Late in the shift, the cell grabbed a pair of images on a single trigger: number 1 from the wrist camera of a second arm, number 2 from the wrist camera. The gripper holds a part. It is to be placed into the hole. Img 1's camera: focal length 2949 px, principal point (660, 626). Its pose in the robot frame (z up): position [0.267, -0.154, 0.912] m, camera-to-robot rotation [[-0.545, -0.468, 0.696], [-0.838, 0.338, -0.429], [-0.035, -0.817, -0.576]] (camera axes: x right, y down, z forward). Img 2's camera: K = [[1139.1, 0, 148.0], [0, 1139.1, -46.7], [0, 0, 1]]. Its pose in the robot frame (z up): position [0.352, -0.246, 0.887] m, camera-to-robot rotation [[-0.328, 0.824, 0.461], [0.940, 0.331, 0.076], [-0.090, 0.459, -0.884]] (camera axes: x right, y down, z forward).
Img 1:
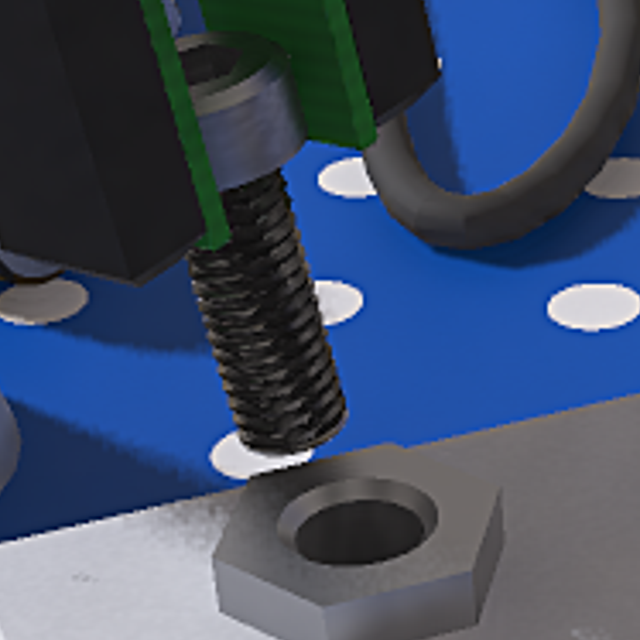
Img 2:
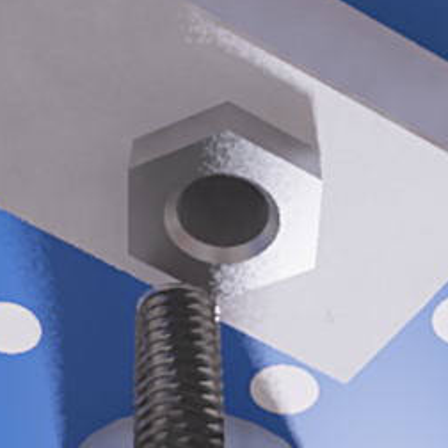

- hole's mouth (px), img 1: (357, 521)
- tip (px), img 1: (294, 428)
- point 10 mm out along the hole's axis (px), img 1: (343, 392)
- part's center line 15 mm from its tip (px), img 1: (239, 235)
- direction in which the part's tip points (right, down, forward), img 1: [0.18, 0.81, 0.56]
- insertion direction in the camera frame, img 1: [0.03, 0.82, 0.58]
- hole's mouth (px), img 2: (222, 219)
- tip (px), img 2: (177, 307)
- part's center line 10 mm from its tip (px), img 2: (178, 401)
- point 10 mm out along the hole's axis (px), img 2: (218, 298)
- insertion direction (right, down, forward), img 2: [0.09, -0.46, 0.88]
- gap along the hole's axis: 2.1 mm
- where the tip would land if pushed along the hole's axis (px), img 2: (178, 291)
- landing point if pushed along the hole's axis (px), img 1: (298, 454)
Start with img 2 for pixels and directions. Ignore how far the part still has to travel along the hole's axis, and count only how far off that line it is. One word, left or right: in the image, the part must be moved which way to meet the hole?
right
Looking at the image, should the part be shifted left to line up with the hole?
No
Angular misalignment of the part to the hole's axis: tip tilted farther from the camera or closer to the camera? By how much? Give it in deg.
7 degrees closer
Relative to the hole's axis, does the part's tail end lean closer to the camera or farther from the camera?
farther
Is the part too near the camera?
No
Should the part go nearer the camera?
Yes
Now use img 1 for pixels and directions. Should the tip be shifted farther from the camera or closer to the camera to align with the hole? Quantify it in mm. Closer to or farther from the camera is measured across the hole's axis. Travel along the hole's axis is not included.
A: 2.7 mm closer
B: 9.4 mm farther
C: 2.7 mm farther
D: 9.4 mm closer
D
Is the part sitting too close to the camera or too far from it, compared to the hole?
Too far
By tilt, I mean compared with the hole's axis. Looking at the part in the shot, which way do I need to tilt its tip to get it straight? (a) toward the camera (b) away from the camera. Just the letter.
b
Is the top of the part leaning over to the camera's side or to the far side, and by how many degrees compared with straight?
To the far side, 2 degrees.
